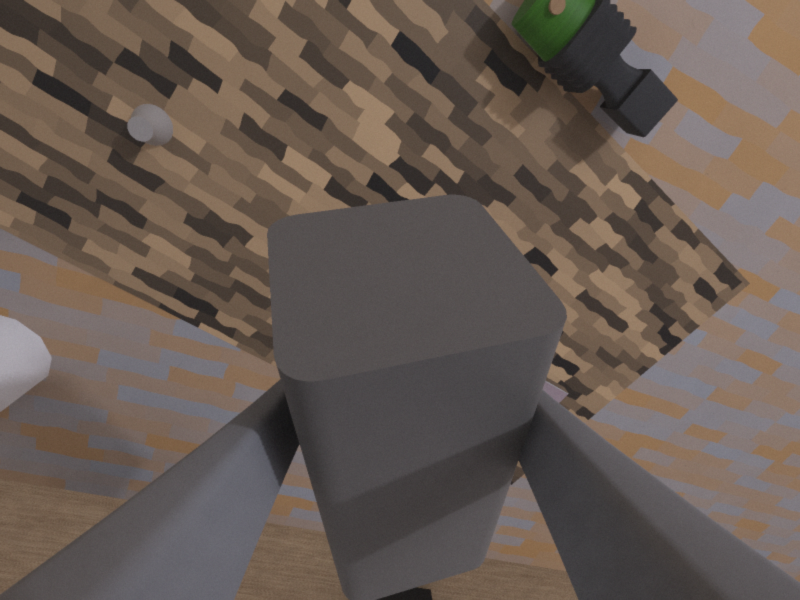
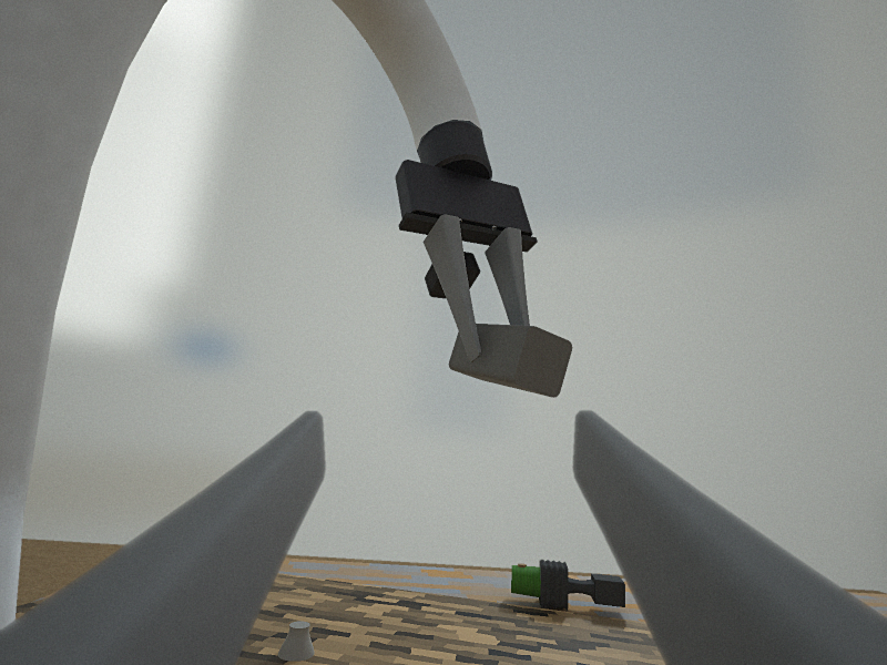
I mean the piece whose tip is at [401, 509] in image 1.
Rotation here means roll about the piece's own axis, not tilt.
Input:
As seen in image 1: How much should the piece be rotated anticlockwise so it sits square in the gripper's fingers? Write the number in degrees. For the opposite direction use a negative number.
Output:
-14.9
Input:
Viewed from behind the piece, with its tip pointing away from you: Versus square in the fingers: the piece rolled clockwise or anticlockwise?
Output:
anticlockwise
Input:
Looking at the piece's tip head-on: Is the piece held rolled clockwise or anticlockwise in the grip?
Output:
clockwise
